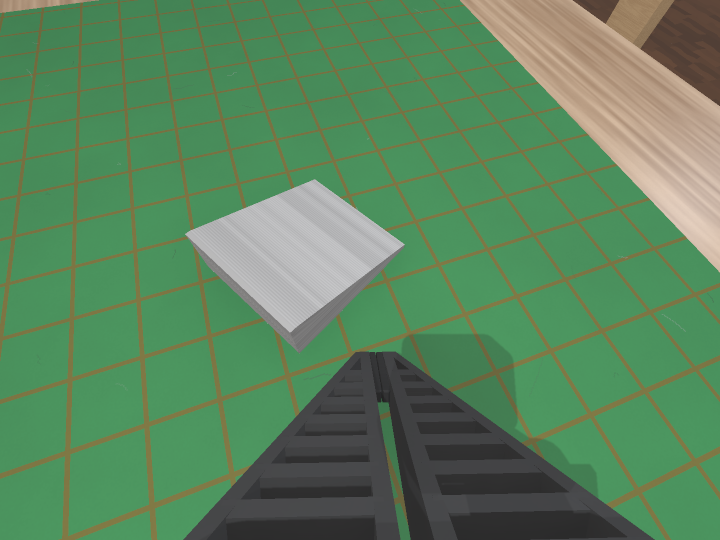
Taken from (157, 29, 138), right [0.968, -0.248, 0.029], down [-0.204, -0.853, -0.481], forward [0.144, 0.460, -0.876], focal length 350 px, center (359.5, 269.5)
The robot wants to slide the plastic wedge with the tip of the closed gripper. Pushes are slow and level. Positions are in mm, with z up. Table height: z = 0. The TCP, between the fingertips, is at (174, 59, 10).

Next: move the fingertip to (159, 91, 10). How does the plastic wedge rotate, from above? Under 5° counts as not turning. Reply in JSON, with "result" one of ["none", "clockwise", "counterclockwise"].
{"result": "none"}
